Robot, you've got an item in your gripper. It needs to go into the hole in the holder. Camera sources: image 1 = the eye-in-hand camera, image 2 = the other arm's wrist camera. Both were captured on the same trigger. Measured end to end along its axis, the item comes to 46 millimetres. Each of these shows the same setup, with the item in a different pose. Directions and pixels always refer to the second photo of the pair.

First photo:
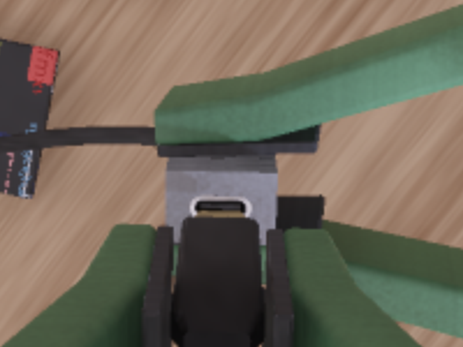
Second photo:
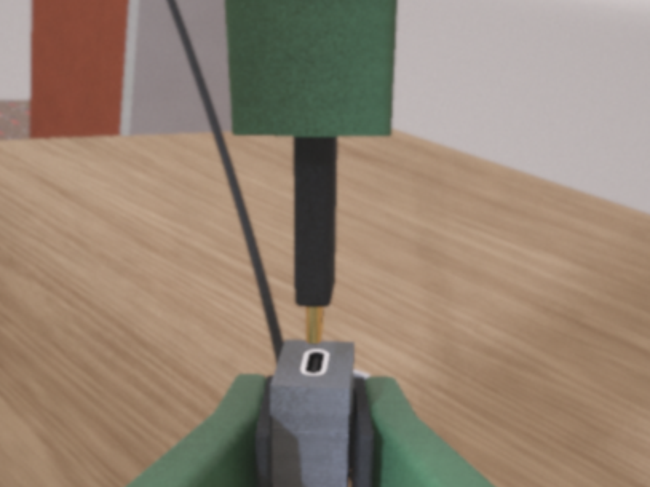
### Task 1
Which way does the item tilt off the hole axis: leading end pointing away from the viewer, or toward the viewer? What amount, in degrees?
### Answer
0 degrees
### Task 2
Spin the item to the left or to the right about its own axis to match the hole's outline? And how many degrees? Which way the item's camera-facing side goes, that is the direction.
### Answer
0 degrees
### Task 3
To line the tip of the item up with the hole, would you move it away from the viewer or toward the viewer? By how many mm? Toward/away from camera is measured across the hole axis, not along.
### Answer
0.0 mm
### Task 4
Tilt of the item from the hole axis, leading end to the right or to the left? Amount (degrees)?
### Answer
0 degrees
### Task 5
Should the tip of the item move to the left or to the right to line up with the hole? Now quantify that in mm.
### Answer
0.0 mm
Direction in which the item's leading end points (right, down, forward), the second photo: [0.02, 0.91, 0.42]

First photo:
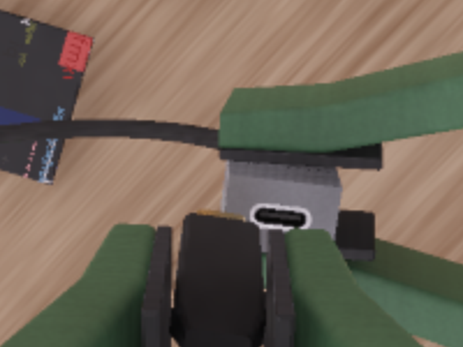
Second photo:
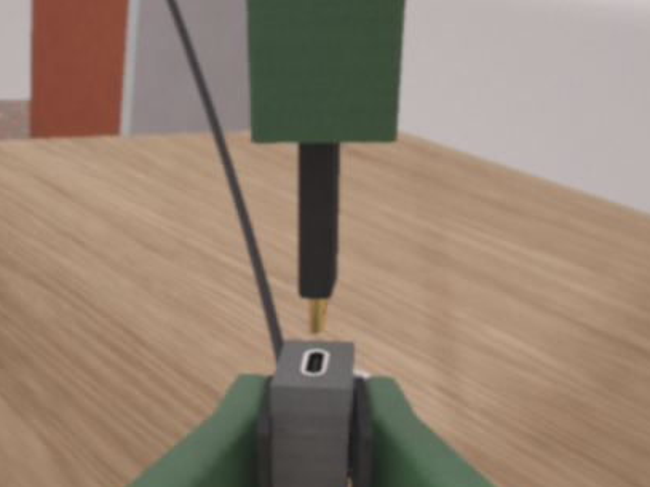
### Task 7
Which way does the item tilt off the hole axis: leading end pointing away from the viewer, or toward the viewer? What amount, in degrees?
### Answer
0 degrees
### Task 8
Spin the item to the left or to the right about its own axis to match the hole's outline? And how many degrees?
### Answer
Right, 2 degrees
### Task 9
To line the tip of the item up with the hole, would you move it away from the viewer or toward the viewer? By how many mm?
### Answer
Toward, 9.7 mm
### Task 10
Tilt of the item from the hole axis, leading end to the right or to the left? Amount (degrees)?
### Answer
0 degrees
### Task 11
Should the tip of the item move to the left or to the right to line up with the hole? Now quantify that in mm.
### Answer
Left, 0.5 mm
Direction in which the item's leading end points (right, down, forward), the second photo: [0.01, 0.91, 0.42]

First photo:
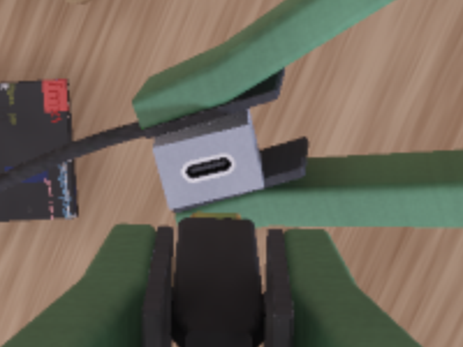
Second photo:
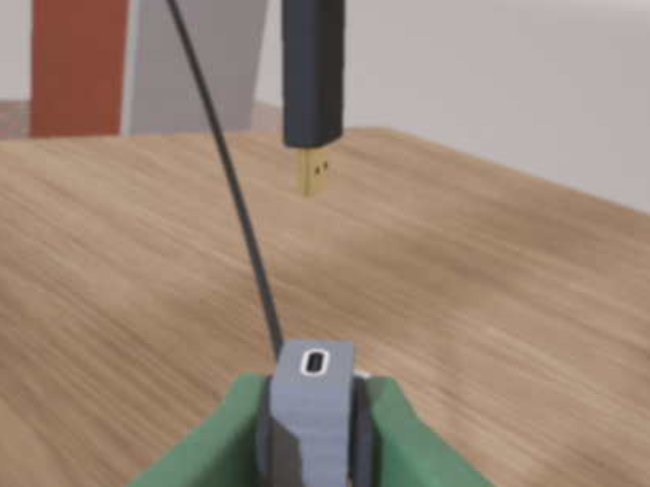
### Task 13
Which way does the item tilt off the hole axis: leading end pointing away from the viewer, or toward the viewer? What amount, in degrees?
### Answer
Away, 1 degree
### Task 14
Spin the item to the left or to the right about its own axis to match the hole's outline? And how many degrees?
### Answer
Right, 15 degrees
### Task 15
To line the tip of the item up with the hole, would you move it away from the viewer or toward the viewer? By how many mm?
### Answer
Away, 1.5 mm
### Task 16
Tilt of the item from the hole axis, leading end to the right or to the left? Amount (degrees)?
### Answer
0 degrees
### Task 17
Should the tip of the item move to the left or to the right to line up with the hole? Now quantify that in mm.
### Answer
Right, 0.3 mm
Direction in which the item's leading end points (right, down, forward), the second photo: [0.02, 0.90, 0.43]

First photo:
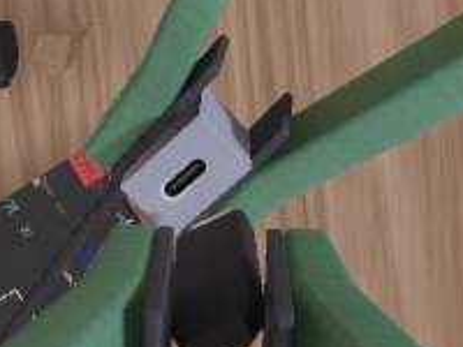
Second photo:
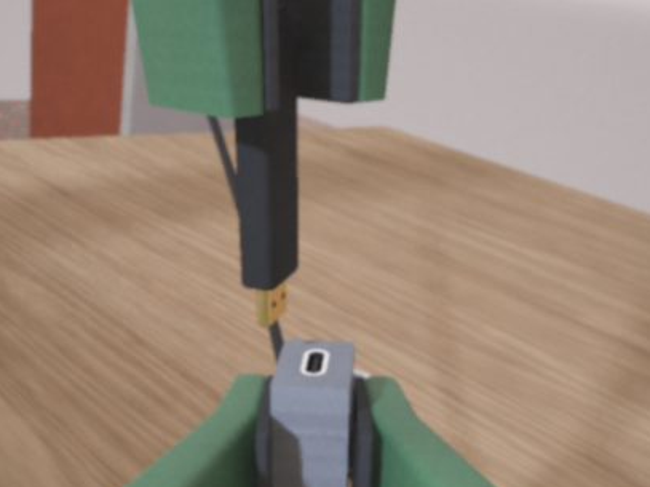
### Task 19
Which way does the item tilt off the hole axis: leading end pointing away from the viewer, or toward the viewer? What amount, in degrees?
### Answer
Away, 2 degrees
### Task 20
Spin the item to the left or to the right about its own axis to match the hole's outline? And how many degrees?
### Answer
Right, 16 degrees
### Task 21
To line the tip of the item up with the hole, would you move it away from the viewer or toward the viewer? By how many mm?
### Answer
Toward, 0.6 mm
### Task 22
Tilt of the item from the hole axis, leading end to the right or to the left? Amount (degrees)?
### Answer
0 degrees
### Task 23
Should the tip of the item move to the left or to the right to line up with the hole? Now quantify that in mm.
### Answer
Right, 7.0 mm
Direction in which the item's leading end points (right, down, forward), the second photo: [0.02, 0.89, 0.45]
